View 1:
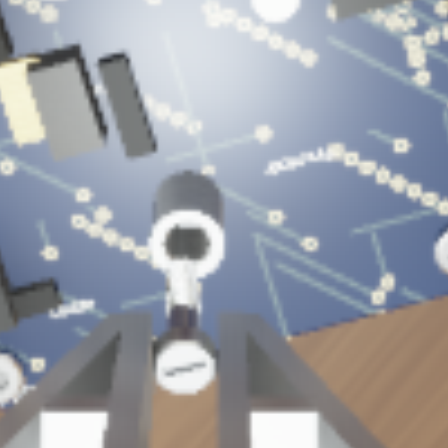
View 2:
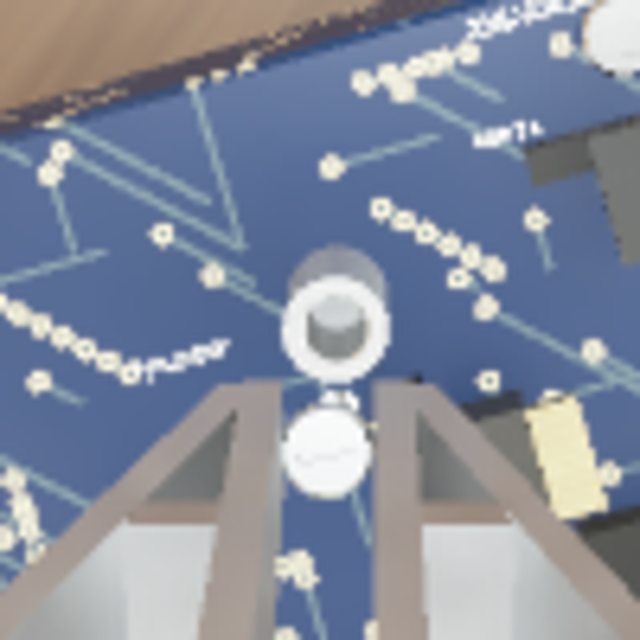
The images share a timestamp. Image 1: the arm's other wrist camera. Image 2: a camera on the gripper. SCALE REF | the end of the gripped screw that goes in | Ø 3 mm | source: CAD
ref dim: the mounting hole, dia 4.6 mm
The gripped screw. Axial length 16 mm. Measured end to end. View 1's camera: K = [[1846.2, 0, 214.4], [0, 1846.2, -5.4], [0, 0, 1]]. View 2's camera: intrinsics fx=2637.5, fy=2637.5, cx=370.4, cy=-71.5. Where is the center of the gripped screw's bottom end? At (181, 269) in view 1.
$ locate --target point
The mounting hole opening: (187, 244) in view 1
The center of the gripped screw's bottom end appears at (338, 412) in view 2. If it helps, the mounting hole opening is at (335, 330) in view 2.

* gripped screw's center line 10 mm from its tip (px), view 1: (183, 329)
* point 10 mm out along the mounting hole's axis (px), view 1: (186, 288)
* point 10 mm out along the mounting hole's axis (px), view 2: (333, 366)
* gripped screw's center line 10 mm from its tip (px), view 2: (331, 436)
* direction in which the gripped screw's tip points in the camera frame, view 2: [0.03, 0.03, 1.00]
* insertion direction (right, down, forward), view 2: [0.00, -0.09, 1.00]
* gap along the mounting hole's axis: 11.7 mm
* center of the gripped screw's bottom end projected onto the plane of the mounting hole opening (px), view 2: (341, 367)
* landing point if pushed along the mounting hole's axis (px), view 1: (183, 220)
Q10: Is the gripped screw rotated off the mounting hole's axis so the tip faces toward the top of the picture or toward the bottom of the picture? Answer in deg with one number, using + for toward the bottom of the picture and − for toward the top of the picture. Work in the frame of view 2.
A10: 7
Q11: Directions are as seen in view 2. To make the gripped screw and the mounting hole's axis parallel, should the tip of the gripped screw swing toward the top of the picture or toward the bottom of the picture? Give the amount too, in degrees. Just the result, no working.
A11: up, 7 deg
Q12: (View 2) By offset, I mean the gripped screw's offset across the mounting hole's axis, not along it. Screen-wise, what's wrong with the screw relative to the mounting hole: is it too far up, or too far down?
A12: It's too far down on the screen.
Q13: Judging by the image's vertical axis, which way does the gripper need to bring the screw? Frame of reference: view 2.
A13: Up
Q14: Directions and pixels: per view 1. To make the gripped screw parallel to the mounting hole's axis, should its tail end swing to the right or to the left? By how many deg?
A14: left, 2 deg
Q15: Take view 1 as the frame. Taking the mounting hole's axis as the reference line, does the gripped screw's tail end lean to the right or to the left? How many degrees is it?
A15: right, 2 deg
